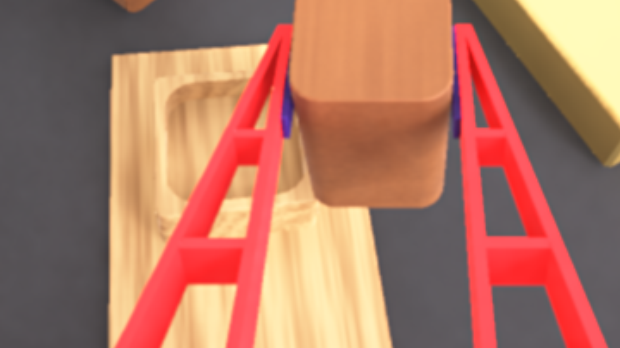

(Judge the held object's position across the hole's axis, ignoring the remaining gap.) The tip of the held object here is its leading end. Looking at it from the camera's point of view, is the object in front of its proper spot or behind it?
front
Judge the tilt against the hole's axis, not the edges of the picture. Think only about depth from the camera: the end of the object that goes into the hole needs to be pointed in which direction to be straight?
Toward the camera
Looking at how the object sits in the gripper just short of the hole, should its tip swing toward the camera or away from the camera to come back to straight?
Its tip should swing 2° toward the camera.
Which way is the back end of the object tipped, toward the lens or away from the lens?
Toward the lens
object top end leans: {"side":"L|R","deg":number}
{"side":"L","deg":8}
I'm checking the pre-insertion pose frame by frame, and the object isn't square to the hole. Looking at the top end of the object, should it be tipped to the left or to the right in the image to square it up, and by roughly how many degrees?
To the right, about 8°
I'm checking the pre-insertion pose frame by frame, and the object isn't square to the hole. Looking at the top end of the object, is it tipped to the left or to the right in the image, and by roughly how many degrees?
To the left, about 8°
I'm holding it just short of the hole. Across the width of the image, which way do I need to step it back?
To the left.
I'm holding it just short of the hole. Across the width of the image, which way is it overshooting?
To the right.
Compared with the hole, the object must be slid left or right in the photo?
Left
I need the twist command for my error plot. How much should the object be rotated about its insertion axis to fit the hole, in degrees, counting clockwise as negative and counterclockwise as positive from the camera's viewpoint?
10°
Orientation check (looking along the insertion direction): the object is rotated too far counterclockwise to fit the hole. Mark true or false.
False
